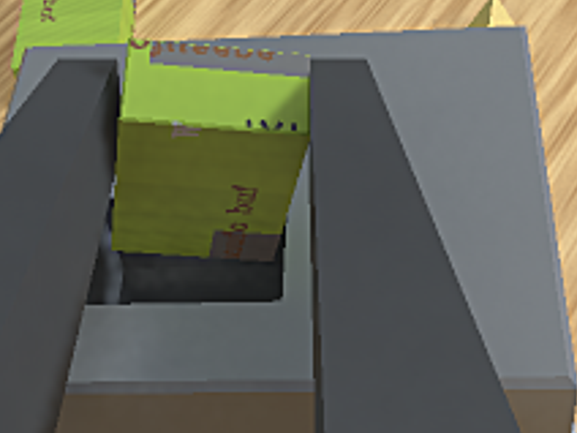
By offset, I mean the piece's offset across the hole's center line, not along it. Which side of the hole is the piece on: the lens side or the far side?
the far side

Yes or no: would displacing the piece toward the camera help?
Yes

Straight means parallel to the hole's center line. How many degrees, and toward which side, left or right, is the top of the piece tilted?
12 degrees, right

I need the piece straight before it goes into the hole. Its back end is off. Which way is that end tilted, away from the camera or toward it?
Toward the camera.

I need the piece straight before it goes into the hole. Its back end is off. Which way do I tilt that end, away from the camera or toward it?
Away from the camera.

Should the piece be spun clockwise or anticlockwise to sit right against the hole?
clockwise

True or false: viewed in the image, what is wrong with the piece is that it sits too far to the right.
True
